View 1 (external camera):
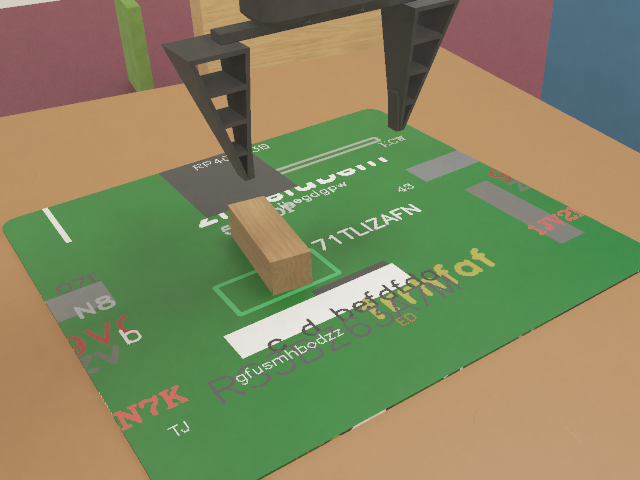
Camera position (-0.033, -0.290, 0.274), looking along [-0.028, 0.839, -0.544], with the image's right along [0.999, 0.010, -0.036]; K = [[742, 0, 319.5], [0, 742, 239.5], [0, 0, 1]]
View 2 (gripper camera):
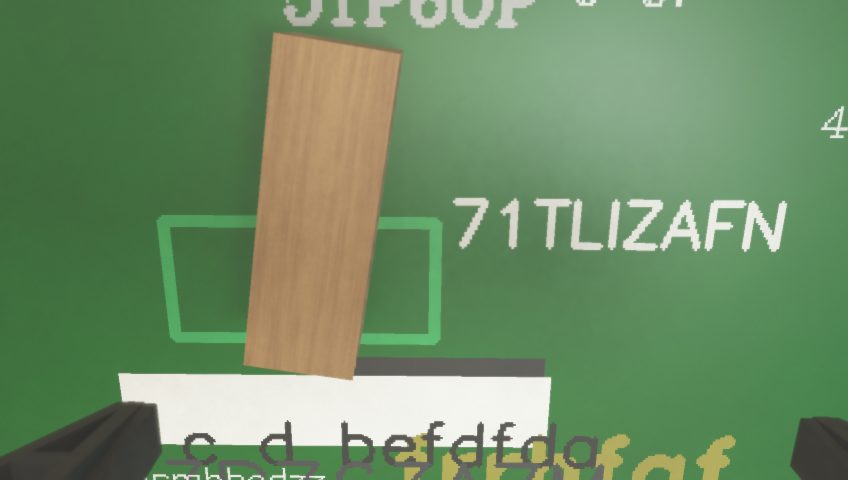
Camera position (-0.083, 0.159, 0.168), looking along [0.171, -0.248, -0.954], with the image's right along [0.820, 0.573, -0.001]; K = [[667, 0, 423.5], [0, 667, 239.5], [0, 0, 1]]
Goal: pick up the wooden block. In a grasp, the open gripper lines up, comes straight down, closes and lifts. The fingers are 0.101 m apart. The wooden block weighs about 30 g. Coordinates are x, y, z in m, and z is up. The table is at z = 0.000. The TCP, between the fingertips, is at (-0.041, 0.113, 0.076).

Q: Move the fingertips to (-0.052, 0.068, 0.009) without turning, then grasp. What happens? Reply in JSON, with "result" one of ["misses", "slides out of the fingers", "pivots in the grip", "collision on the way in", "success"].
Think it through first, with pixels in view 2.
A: Open fingertips: (136, 386) and (512, 394)
Their height above the table: 0.009 m
Way in: clear.
Between the pads: nothing. They close 0.007 m to the side of it.
Answer: {"result": "misses"}
